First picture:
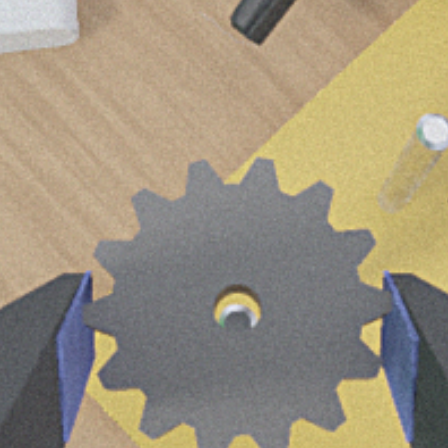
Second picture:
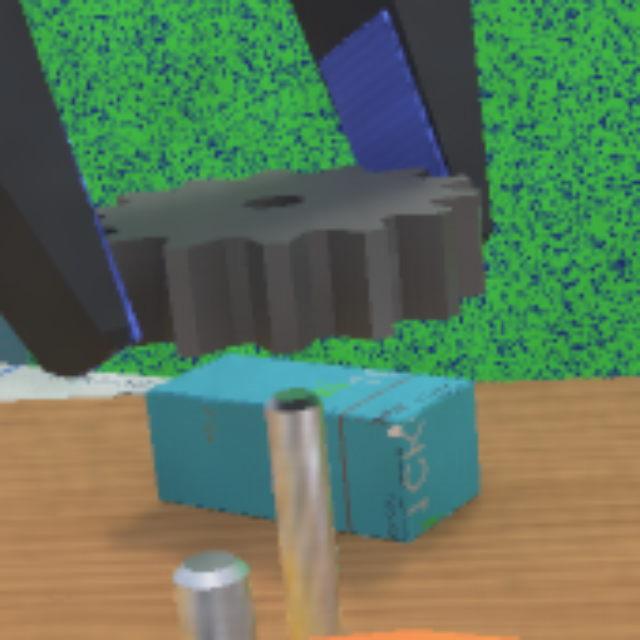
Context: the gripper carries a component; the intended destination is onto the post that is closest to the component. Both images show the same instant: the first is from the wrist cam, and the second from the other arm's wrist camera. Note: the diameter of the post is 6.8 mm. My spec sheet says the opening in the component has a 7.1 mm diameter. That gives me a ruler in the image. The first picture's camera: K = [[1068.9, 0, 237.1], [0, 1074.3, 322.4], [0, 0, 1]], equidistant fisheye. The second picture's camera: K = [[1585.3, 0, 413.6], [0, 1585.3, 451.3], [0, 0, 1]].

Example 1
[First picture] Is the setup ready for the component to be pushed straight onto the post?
Yes. It's lined up and straight, so guide it straight on.

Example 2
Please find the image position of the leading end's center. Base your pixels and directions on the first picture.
x=237, y=315

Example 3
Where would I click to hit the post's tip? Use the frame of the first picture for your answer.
x=237, y=323

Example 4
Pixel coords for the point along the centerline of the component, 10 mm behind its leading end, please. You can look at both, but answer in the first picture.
x=237, y=309

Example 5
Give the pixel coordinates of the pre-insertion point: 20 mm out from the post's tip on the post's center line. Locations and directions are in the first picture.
x=237, y=310

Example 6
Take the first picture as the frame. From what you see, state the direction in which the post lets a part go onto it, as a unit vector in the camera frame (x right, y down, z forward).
[0.00, 0.10, 1.00]

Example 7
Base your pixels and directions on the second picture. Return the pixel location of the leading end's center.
x=284, y=300

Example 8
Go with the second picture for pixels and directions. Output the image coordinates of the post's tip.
x=292, y=394

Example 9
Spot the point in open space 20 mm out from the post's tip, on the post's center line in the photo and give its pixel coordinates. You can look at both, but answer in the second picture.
x=276, y=226

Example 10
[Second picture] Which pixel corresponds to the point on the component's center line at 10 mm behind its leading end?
x=275, y=214

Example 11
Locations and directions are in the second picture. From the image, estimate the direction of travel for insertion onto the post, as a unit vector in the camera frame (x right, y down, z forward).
[0.07, 0.94, 0.33]

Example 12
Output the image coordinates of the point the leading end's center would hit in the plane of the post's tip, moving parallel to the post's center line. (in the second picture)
x=293, y=394

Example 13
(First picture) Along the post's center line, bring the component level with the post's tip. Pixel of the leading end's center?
x=237, y=323
